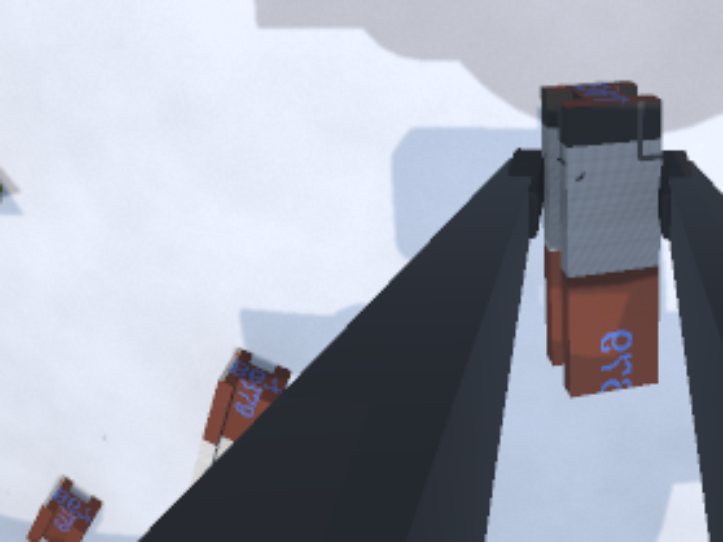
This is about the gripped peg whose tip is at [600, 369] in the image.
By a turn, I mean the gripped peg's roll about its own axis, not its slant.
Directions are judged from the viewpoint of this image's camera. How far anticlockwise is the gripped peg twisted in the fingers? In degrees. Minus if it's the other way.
18
